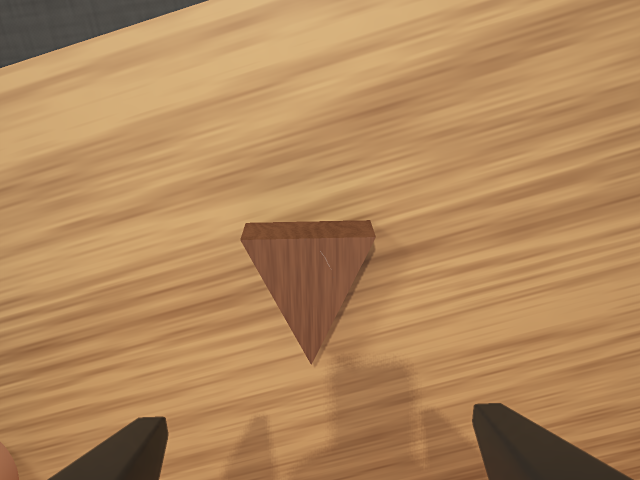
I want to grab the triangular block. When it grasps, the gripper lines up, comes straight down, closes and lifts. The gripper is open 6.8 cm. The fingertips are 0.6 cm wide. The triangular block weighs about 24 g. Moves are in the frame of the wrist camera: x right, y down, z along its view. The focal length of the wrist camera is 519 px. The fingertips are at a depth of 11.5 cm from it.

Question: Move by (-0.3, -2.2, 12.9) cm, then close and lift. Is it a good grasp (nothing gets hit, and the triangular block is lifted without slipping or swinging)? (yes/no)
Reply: yes

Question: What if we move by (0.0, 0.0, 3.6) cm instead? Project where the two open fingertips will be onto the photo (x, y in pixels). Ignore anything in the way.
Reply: (203, 381) and (436, 372)
